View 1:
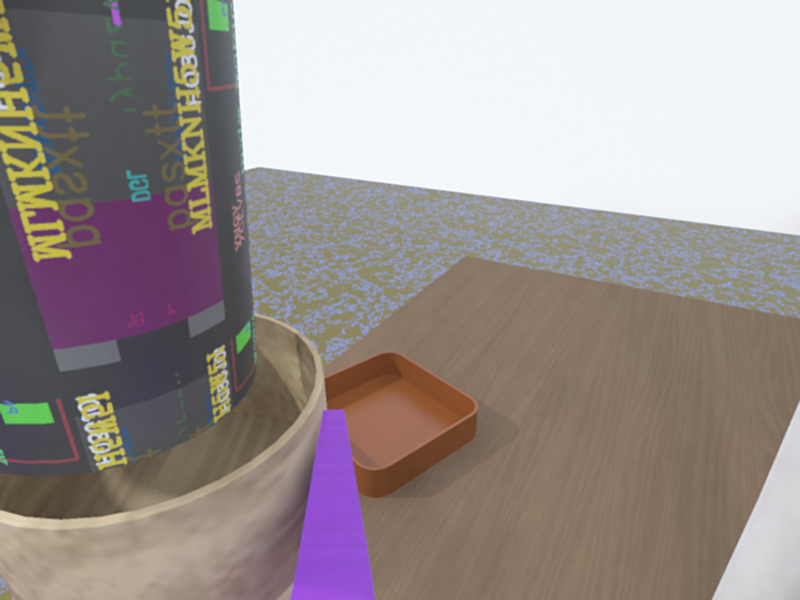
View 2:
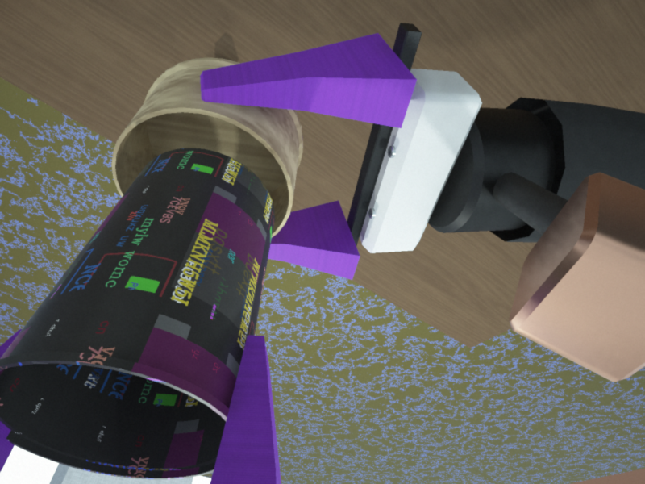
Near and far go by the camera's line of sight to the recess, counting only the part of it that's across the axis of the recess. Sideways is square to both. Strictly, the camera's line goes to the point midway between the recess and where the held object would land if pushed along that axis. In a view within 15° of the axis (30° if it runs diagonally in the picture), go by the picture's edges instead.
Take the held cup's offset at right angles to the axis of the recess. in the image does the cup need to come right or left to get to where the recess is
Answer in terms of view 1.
right
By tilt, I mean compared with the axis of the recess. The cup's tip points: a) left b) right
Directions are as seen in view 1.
a
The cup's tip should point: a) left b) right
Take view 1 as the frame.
b
